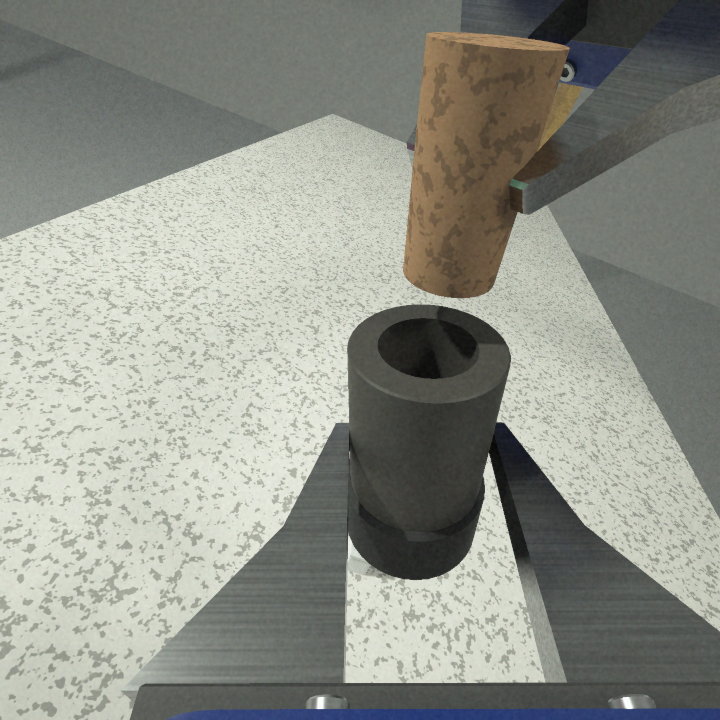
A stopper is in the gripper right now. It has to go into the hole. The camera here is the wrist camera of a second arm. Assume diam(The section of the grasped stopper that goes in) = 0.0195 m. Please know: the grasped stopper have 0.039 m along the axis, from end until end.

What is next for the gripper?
Swing the stopper's tail end 4° left, pivoting on its leading end. Shift the stopper 2.3 mm left and 10.4 mm to the near side. Then guide it straight in.
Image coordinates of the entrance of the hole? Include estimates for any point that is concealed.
[428, 345]
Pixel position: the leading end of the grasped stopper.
[448, 274]
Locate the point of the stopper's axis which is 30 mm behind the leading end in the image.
[483, 105]
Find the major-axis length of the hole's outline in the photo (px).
102 px
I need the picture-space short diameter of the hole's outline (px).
60 px
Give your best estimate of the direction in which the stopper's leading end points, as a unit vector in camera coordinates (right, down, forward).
[-0.07, 0.77, 0.63]
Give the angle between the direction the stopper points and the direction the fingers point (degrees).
61°
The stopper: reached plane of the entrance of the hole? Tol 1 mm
no
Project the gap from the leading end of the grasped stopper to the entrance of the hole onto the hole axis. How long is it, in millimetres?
10.4 mm
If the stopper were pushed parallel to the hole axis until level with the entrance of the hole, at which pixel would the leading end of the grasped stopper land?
[442, 318]
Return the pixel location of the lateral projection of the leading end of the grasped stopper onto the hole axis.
[432, 299]
